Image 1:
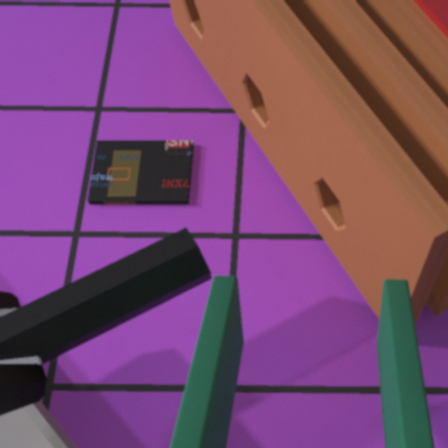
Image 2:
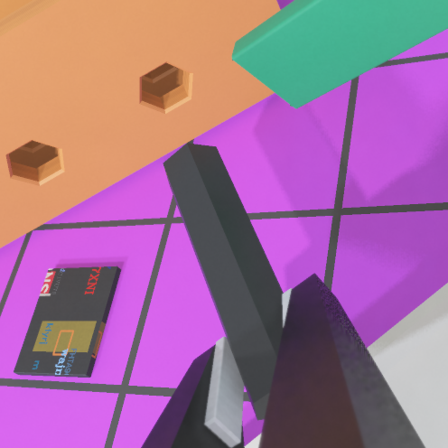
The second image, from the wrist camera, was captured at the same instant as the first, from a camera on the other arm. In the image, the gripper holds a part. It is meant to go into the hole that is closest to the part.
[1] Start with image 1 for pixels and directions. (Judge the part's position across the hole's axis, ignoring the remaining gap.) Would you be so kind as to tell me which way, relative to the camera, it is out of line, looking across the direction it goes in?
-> Toward the camera

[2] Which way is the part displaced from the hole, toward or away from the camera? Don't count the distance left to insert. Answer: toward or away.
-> toward

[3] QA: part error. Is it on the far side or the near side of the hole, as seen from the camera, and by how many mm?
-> Near side, 6.0 mm

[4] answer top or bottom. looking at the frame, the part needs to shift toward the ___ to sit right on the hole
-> bottom
